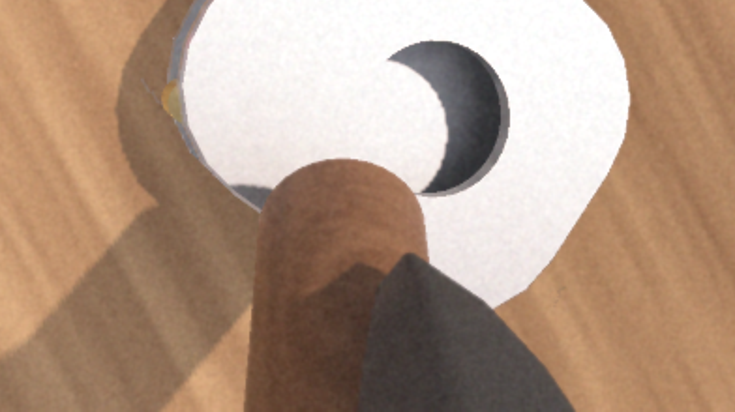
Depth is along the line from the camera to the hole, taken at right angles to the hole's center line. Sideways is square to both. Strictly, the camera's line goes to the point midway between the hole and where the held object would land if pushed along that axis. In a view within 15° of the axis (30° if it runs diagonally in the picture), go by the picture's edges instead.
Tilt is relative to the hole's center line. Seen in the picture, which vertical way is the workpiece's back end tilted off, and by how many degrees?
Down, 27°
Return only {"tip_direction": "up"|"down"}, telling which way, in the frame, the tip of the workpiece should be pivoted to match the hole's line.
{"tip_direction": "down"}
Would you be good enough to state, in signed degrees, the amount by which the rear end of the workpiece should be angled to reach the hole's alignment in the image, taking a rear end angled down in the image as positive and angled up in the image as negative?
-27°
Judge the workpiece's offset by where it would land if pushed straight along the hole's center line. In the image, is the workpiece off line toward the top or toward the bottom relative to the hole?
Toward the bottom
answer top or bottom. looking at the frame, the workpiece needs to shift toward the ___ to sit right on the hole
top
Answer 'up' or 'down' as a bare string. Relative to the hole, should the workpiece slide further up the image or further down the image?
up
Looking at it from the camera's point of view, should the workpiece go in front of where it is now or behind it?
behind
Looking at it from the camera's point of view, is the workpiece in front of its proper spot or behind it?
front
